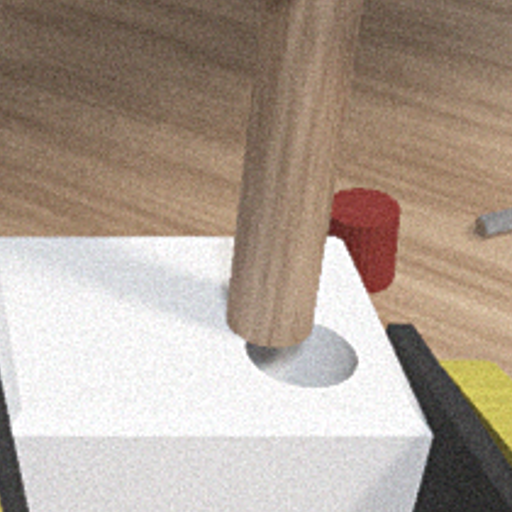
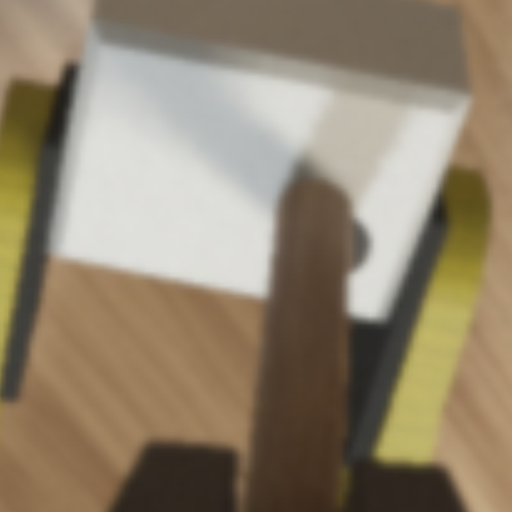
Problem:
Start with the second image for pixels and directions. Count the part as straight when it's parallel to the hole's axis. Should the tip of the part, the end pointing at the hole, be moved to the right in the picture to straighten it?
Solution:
No
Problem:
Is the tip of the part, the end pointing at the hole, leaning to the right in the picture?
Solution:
Yes
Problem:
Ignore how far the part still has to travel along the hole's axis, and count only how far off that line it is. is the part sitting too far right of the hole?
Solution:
no
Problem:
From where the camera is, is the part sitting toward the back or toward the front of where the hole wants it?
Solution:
front
